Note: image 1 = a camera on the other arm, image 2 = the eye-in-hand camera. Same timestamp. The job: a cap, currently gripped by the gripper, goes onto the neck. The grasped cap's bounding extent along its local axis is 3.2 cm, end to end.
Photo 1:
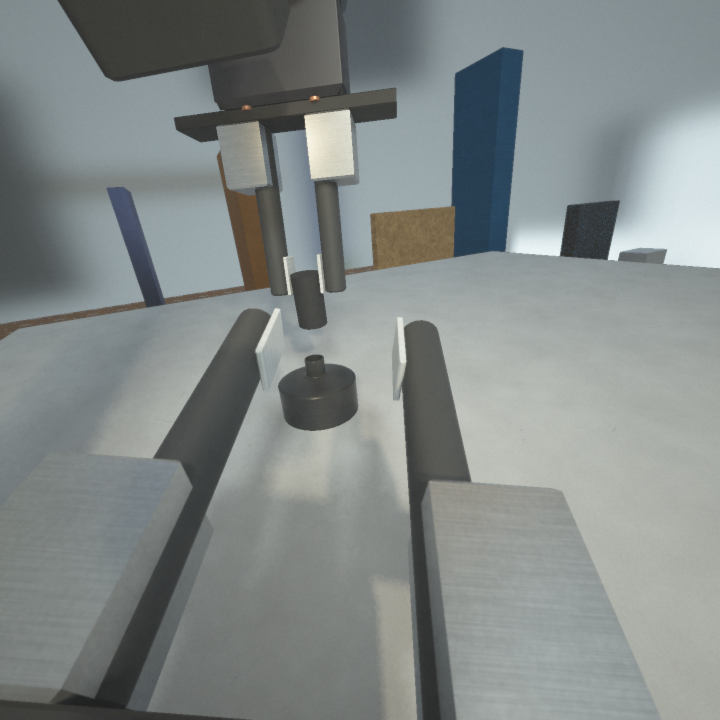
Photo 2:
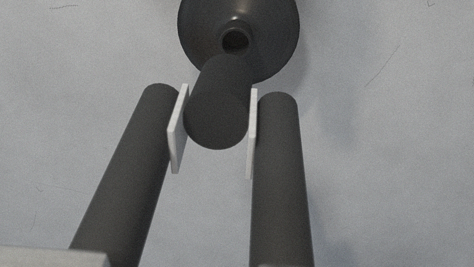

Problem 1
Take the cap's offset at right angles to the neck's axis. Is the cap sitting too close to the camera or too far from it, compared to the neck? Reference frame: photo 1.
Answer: Too far

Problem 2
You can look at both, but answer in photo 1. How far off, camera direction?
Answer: 4 mm too far from the camera.

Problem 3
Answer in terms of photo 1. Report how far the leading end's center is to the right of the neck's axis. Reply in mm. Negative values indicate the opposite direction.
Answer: 3

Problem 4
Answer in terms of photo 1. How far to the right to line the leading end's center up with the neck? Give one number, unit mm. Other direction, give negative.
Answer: -3

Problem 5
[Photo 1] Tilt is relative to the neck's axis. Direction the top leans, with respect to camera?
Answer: Toward the camera.
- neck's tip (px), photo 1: (314, 358)
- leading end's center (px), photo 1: (313, 324)
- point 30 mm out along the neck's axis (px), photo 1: (307, 312)
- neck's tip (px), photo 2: (235, 44)
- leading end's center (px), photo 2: (226, 79)
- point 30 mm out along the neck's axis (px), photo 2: (228, 78)
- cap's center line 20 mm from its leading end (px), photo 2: (220, 103)
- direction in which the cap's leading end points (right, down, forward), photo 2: [0.05, -0.49, 0.87]
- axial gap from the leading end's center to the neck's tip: 21 mm
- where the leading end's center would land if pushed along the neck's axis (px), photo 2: (231, 54)
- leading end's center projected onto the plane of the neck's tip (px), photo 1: (317, 355)
